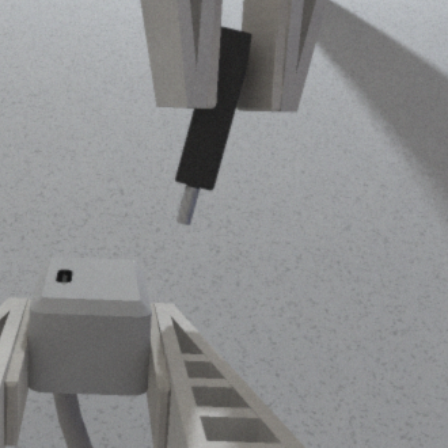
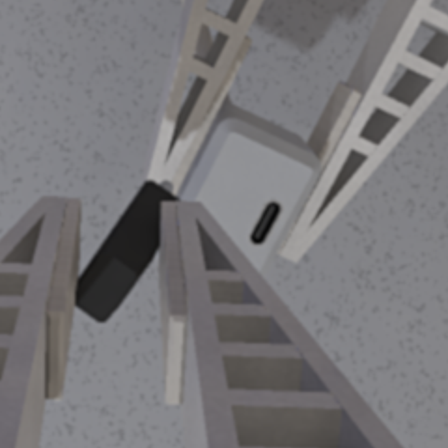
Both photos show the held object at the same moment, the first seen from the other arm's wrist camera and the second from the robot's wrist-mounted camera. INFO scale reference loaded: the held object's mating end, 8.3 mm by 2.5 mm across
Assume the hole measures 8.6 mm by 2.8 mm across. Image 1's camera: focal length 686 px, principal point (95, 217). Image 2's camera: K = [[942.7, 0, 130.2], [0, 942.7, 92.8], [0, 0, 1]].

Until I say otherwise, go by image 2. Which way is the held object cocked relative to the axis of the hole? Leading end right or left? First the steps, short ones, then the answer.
Leading end at (157, 200)
30 mm back along its center line: (112, 273)
If it were straight, that would be at (168, 271)
The difference has a component of 54.0 px left
At about 7.42 px/mm, that's 54.0 / 7.42 = 7.3 mm
Its rear end leans asin(7.3 / 30) = 14° that way, so its leading end points right
So: Right
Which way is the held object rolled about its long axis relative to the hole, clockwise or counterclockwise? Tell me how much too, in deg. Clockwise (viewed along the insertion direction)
Clockwise, 7°
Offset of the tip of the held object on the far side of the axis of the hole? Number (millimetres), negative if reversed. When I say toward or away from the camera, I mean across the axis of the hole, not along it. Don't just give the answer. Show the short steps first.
Image 2: leading end at (157, 200), hole at (265, 223)
Image 1: leading end at (182, 223), hole at (64, 276)
Let g be the gap along the axis, d the offset away from image 2's camera, and s the offset to the right in image 2
s ≈ -16.4 mm
In image 2 it looks -10.7 mm out along the axis: 0.37 g + 0.92 d + 0.12 s = -10.7
In image 1 it looks 10.2 mm out along the axis: 0.96 g + 0.22 d - 0.19 s = 10.2
Solving: g = 10.5 mm, d = -13.7 mm
So: -13.7
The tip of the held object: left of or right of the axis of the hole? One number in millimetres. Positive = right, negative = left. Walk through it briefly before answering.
Leading end at (157, 200), hole at (265, 223)
Gap along the axis ≈ 10.4 mm
Pushed straight in, it lands at (154, 181)
Its miss has a component of 92.7 px left
Scale that way ≈ 5.66 px/mm
Offset = 92.7 / 5.66 = 16.4 mm
So: -16.4
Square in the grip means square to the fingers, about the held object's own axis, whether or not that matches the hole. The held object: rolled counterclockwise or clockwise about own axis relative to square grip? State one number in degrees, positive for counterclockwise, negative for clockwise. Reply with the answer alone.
-30
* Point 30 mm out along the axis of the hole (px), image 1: (69, 111)
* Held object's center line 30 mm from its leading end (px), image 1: (226, 62)
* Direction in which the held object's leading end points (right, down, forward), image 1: [-0.25, 0.96, 0.07]
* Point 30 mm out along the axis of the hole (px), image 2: (298, 293)
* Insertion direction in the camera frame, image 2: [-0.02, -0.21, 0.98]
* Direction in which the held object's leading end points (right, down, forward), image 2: [0.23, -0.22, 0.95]
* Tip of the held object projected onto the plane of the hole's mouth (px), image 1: (179, 278)
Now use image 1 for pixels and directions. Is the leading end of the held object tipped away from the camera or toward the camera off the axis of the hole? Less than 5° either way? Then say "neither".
Toward
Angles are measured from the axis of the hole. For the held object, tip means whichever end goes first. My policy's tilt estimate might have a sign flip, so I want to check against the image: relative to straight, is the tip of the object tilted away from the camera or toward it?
The tip is tilted toward the camera.
